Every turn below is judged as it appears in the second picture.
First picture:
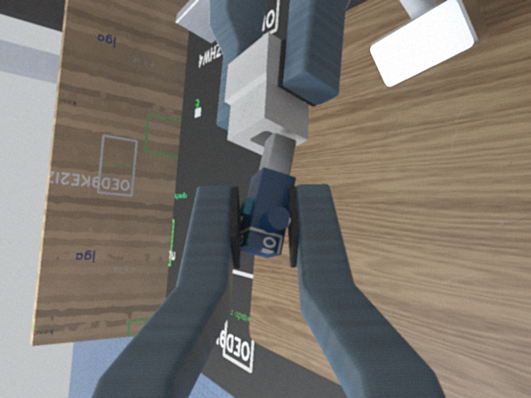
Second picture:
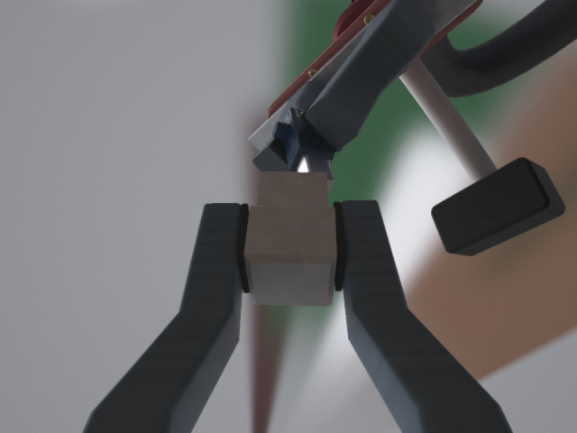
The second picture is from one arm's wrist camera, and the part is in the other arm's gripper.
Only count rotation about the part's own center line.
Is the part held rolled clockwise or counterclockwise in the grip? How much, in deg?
20° counterclockwise

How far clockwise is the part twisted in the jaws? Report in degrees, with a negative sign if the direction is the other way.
-20
